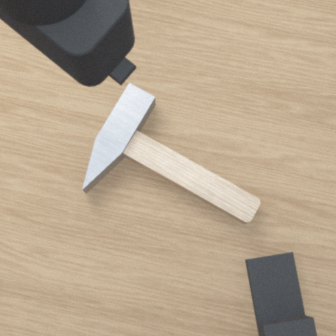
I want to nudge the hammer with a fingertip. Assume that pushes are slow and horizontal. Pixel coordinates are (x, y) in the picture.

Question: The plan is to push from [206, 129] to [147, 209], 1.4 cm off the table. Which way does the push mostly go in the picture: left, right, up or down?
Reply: down

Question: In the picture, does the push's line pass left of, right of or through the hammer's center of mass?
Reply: Right of it

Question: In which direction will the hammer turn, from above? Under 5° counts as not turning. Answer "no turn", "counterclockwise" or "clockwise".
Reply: clockwise
